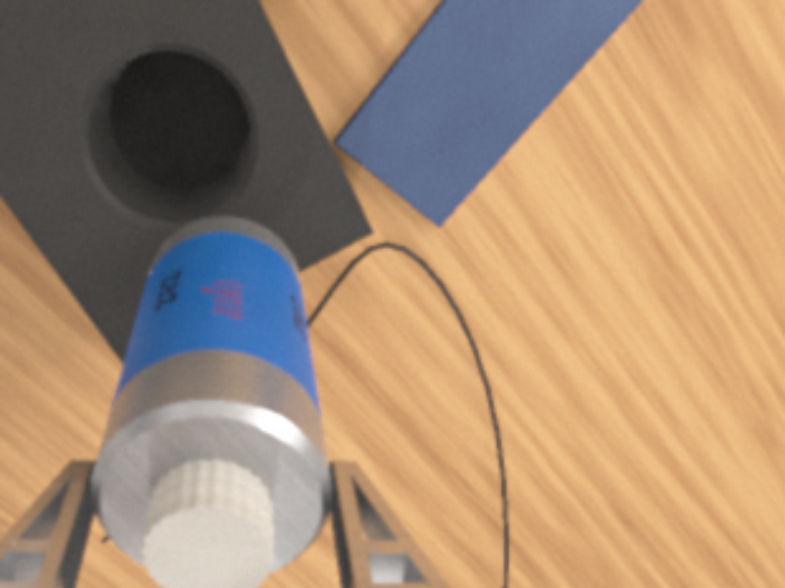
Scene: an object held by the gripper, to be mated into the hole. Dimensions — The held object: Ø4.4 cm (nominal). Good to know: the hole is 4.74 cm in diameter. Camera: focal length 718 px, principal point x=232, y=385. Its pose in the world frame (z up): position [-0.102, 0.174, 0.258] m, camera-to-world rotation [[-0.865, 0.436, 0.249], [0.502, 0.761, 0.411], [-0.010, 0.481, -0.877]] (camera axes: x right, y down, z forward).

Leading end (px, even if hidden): x=224, y=287
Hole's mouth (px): x=169, y=142
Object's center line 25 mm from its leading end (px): x=222, y=327
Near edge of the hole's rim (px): x=184, y=53
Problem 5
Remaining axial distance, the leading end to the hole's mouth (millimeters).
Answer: Unclear from nearly end-on: probably 1 to 24 mm. A side view would help.
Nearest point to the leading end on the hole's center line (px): x=163, y=153
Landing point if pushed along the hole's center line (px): x=225, y=268
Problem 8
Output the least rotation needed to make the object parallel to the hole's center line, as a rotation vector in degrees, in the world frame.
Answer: [3, -2, 0]
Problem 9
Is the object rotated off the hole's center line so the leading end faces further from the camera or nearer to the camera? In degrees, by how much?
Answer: 4° nearer
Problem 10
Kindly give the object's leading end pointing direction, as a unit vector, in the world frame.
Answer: [-0.04, -0.05, -1.00]
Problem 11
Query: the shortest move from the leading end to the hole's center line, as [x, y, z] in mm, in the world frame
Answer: [-5.1, -40.6, 0.0]
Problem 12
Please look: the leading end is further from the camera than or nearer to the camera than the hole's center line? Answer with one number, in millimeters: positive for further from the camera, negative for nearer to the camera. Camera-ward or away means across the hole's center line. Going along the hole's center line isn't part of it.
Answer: 33.4
